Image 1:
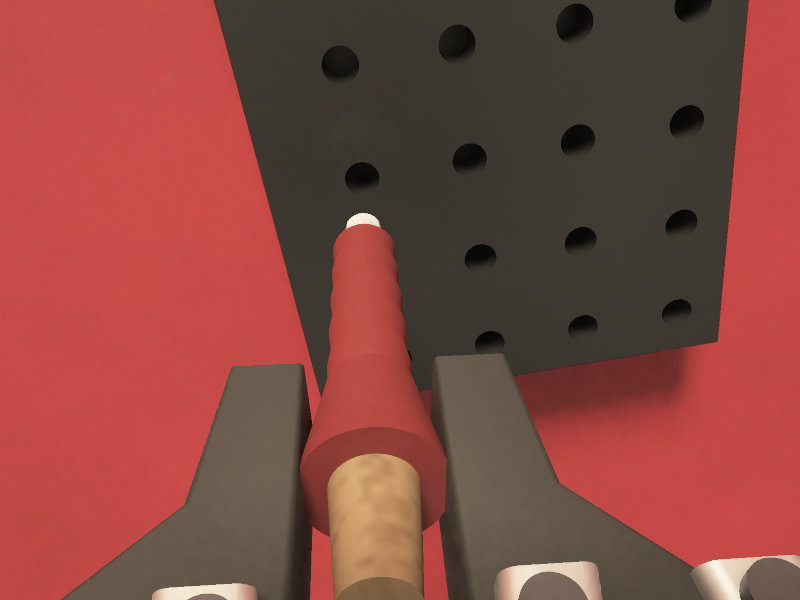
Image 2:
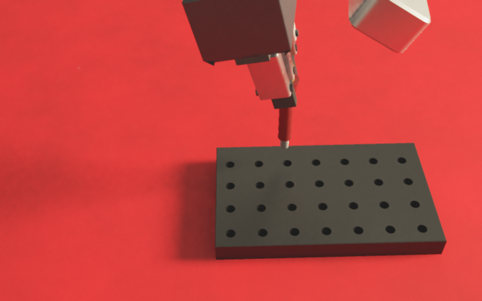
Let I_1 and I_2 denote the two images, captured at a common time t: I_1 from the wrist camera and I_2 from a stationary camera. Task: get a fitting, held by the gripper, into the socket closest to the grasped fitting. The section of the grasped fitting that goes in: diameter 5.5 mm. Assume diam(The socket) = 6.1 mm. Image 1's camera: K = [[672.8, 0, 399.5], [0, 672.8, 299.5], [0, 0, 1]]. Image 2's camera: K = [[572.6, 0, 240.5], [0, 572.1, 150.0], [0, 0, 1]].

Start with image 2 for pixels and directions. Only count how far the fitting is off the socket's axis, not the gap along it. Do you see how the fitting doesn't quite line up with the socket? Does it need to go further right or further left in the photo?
It needs to go further right.
